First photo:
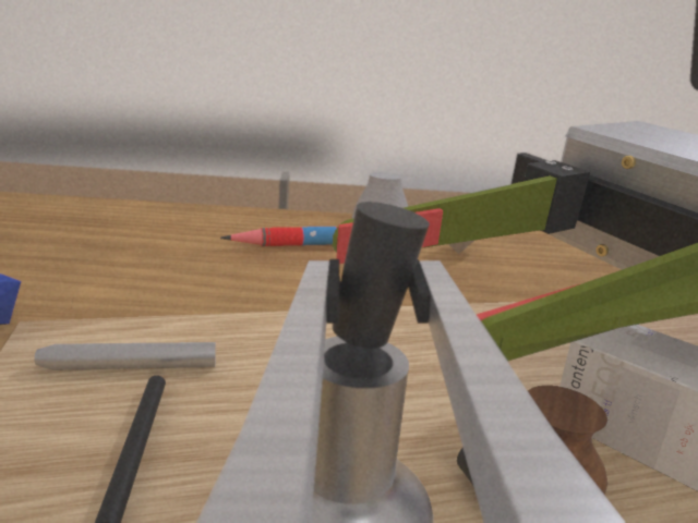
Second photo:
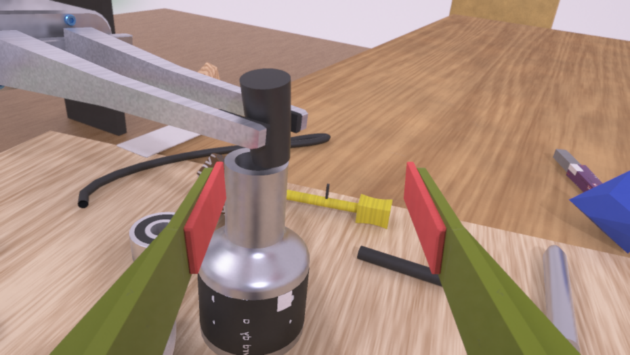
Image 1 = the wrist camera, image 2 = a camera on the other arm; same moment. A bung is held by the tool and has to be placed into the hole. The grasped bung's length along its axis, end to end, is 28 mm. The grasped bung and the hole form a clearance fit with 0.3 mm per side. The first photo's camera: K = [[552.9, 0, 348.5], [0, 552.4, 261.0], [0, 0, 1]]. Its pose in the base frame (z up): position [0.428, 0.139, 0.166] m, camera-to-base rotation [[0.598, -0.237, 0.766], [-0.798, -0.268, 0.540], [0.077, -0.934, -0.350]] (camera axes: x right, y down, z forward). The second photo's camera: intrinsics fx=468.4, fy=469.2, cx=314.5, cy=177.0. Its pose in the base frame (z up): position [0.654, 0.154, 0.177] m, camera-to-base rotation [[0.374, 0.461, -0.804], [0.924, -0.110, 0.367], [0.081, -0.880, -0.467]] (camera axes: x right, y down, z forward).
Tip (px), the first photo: (360, 332)
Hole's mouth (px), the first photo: (358, 359)
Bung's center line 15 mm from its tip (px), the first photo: (377, 272)
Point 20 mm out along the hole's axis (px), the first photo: (366, 273)
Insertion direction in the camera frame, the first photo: [-0.08, 0.93, 0.35]
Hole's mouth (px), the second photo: (256, 160)
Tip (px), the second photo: (270, 157)
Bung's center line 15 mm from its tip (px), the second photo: (268, 117)
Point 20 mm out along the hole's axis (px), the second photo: (258, 105)
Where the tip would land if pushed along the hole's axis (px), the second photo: (270, 166)
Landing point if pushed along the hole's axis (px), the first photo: (359, 345)
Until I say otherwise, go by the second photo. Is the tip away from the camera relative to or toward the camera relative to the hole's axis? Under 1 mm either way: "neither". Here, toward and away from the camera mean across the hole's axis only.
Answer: Toward
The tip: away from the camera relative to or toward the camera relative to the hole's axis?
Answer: Toward
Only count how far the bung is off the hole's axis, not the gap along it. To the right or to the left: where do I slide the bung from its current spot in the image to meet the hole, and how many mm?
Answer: To the left, 4.7 mm
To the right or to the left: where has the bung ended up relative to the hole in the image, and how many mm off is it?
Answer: To the right, 4.7 mm
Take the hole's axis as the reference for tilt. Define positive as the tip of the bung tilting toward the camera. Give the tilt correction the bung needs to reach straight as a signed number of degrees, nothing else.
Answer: 7
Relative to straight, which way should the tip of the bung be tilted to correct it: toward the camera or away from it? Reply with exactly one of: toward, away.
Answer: toward
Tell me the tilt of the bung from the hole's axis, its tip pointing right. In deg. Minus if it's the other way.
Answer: 6
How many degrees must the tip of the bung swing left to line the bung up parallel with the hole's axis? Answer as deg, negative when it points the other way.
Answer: 6
